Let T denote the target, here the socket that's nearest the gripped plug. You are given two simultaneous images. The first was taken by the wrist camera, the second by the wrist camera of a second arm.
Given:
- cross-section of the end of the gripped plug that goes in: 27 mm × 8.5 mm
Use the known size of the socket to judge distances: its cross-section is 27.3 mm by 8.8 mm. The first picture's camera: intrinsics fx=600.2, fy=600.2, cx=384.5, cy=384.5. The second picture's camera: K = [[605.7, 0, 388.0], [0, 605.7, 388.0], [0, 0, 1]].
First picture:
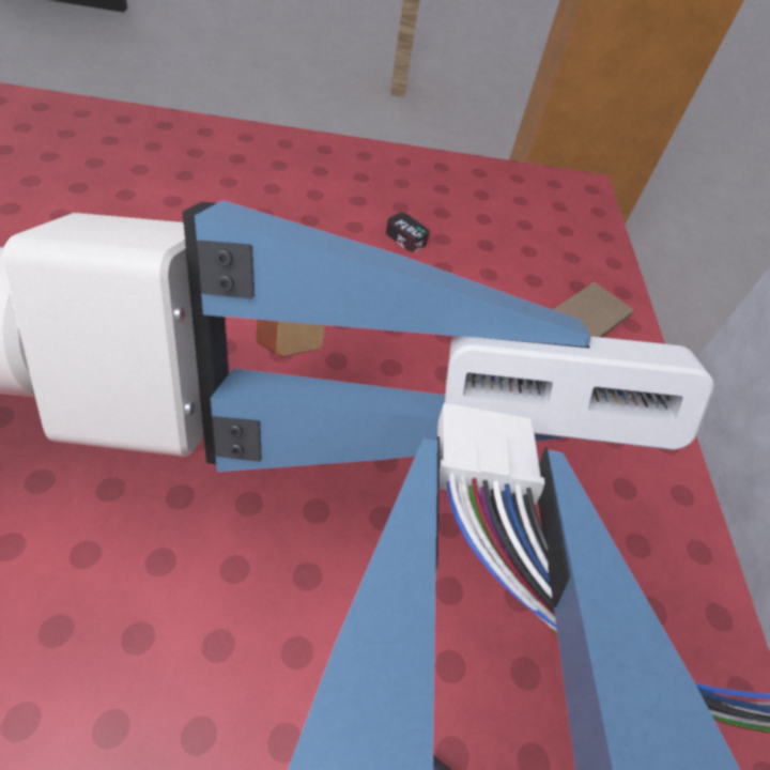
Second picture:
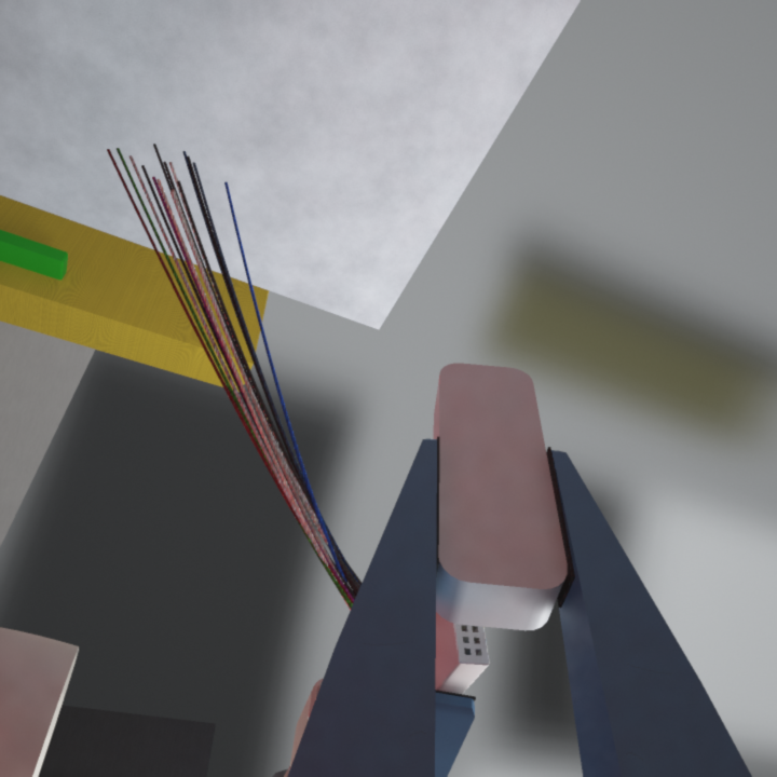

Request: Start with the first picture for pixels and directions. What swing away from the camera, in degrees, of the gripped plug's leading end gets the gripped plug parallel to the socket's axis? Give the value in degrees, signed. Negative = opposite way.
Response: 12

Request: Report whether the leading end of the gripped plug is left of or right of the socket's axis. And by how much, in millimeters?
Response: 7.7 mm left

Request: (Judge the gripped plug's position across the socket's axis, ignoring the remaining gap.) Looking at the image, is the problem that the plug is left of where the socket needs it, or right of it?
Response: It's left of it.

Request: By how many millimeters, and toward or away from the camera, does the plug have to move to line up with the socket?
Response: 3.1 mm toward the camera.

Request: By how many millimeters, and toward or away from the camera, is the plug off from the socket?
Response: 3.1 mm away from the camera.

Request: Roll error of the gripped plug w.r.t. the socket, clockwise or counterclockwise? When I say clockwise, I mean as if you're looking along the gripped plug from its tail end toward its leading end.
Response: clockwise

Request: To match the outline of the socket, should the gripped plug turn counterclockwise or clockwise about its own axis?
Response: counterclockwise

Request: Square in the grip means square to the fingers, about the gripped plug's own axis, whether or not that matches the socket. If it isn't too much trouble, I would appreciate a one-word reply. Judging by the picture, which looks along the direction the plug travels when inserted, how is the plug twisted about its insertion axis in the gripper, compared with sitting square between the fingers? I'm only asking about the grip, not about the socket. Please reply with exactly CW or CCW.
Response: CW

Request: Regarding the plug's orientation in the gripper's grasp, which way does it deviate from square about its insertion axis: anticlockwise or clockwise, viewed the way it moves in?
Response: Clockwise
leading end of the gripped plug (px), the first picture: (484, 420)
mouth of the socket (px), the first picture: (507, 388)
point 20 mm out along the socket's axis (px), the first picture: (511, 421)
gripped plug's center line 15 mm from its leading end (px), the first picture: (487, 456)
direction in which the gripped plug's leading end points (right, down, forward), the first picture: [0.08, -0.63, 0.77]
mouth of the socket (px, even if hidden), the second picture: (491, 562)
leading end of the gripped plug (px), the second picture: (467, 612)
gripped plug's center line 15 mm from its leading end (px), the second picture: (449, 636)
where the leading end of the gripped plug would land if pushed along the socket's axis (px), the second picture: (474, 583)
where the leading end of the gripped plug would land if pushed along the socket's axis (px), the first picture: (483, 399)
